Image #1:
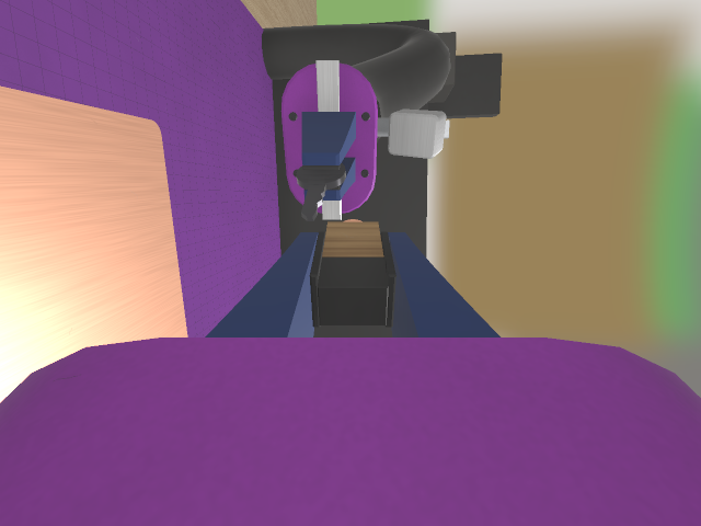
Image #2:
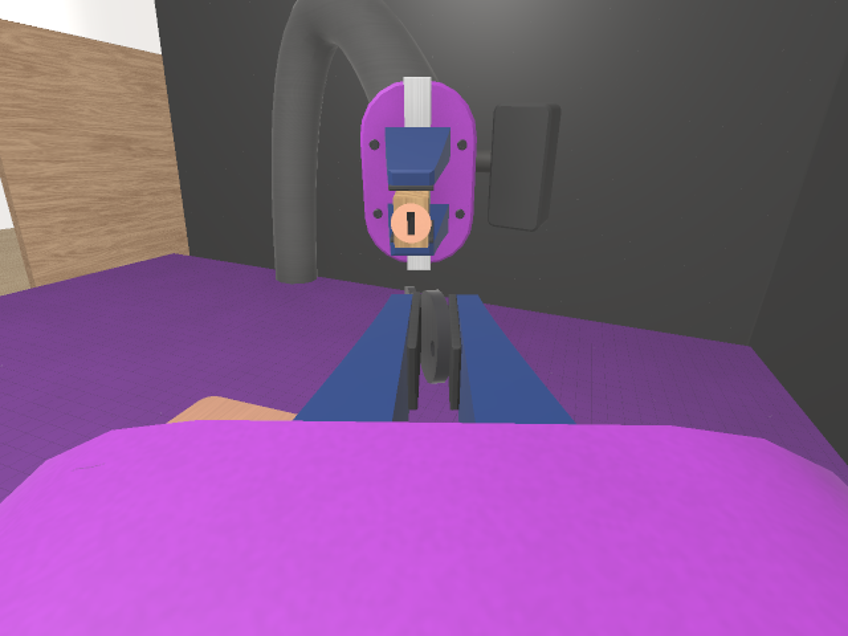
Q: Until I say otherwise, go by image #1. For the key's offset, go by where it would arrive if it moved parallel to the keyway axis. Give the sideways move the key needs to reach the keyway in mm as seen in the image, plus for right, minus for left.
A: +16.3 mm
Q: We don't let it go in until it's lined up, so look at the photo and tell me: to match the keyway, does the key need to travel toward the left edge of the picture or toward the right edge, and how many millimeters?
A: Toward the right edge, 16.3 mm
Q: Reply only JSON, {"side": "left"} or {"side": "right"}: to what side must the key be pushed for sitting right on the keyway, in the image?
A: {"side": "right"}
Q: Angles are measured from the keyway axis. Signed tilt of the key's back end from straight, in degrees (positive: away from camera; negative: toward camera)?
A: -13.8°
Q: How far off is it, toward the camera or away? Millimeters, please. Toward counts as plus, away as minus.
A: -2.7 mm
